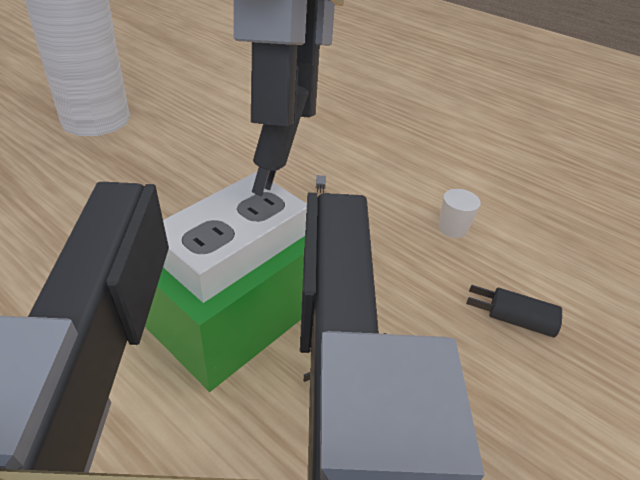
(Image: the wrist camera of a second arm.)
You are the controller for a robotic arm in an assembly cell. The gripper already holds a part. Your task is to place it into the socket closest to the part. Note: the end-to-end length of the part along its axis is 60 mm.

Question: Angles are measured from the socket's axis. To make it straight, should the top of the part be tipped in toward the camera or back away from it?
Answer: It should be tipped 14.7 degrees in toward the camera.
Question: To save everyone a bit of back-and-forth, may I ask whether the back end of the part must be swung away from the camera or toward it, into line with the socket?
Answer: Toward
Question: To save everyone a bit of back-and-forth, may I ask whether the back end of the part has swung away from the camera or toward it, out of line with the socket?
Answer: Away
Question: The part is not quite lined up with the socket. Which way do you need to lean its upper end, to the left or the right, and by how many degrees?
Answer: To the left, 16.1°
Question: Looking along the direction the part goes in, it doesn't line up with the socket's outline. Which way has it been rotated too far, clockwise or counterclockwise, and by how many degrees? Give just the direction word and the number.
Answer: counterclockwise 22.6
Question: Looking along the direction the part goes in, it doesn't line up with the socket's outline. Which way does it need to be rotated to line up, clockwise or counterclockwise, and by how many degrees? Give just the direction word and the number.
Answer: clockwise 22.6
